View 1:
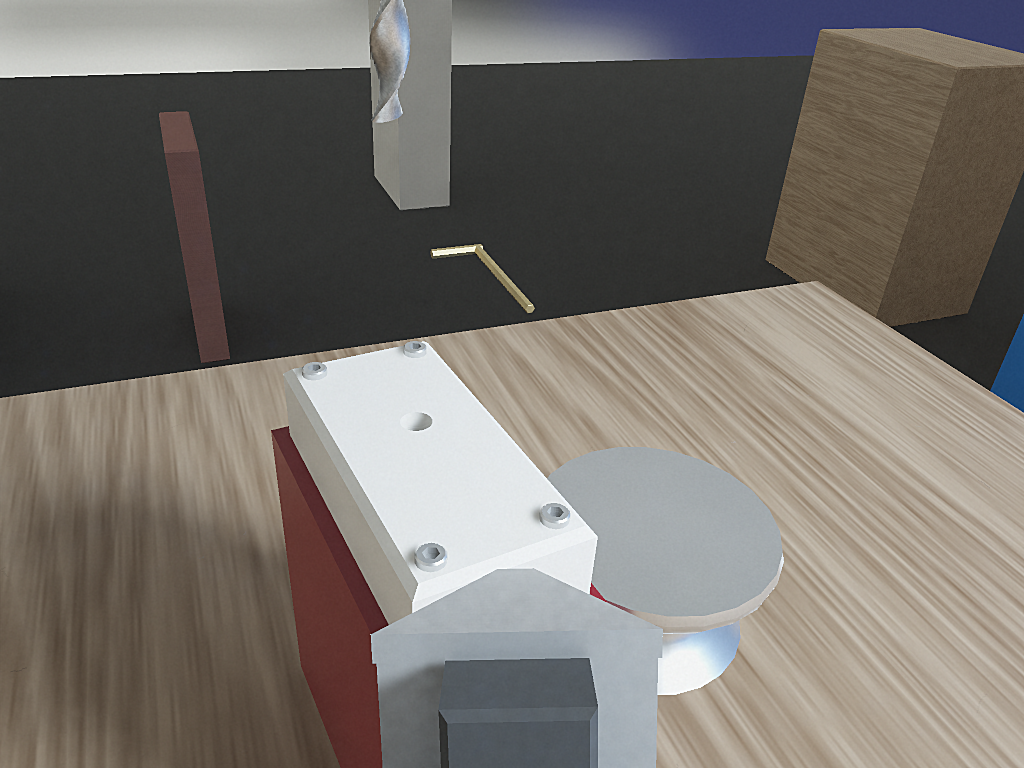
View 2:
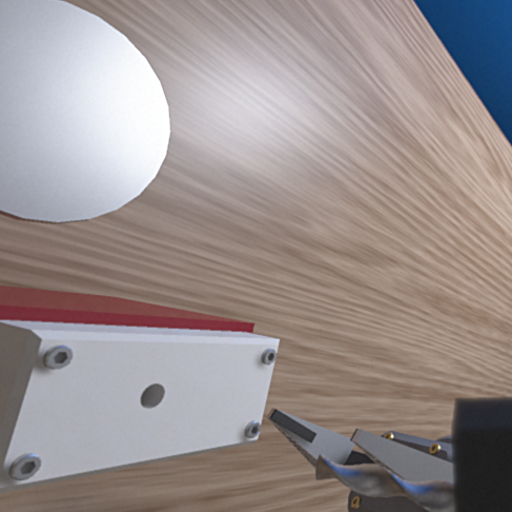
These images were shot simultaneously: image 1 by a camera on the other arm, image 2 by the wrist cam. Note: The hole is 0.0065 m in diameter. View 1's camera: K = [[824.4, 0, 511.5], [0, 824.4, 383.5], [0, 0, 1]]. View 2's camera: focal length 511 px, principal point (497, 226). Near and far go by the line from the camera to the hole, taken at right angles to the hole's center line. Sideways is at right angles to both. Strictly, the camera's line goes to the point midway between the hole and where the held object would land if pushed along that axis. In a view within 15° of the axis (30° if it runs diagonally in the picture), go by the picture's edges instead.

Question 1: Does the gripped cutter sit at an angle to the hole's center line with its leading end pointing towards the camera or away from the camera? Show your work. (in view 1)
If it were straight, the gripped cutter would be seen about 75° from end-on
It's seen about 62° from end-on
Its back end leans 75 - 62 = 13° towards the camera, so its leading end points away from the camera
Answer: away
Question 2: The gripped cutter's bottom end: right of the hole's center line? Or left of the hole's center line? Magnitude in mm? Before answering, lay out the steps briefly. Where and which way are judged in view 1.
Leading end at (387, 116), hole at (416, 421)
Gap along the axis ≈ 59.4 mm
Pushed straight in, it lands at (395, 418)
Its miss has a component of 21.0 px left
Scale that way ≈ 5.05 px/mm
Offset = 21.0 / 5.05 = 4.2 mm
Answer: 4.2 mm left
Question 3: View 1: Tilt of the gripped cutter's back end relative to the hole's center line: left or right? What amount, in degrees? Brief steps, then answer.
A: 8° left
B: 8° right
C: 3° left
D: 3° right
Leading end at (387, 116)
10 mm back along its center line: (389, 55)
If it were straight, that would be at (385, 50)
The difference has a component of 4.0 px right
At about 6.59 px/mm, that's 4.0 / 6.59 = 0.6 mm
Its back end leans asin(0.6 / 10) = 3° that way, so its leading end points left
Answer: D
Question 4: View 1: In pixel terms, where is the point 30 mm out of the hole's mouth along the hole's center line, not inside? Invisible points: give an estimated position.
(414, 285)
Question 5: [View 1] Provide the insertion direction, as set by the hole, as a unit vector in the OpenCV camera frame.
[-0.05, 0.84, 0.54]
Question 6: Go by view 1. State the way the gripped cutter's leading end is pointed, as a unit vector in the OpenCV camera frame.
[-0.14, 0.70, 0.70]
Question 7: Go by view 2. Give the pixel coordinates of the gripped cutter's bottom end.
(318, 467)
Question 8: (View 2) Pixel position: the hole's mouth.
(152, 396)
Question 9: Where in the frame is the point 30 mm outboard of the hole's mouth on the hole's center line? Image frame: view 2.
(234, 419)
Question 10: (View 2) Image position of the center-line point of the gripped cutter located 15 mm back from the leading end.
(384, 483)
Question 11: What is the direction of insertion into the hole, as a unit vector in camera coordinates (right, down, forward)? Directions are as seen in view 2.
[-0.92, -0.06, 0.39]
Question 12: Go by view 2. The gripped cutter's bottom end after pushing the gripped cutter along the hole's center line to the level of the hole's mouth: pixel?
(139, 410)
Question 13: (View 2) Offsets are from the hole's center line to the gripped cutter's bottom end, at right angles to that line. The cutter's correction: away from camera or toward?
Away from the camera.
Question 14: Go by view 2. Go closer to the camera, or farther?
Farther.
